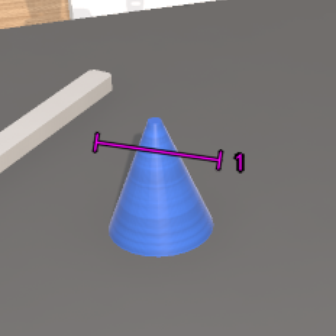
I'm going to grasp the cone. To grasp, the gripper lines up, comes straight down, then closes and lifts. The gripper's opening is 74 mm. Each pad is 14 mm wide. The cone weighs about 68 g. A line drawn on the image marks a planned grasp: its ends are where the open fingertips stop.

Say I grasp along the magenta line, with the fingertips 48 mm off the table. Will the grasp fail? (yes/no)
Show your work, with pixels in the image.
Open fingertips: [96, 142] and [219, 160]
Way in: clear.
The fingers overlap it by 21 mm from their tips.
Width at the pads: 22 mm
Once gripped, the pads press on it about 20° from head-on.
Weight: about 68 g
Center of mass: [159, 197], 3 mm horizontally from the middle of where it's gripped
The pads can hold that.
Answer: no
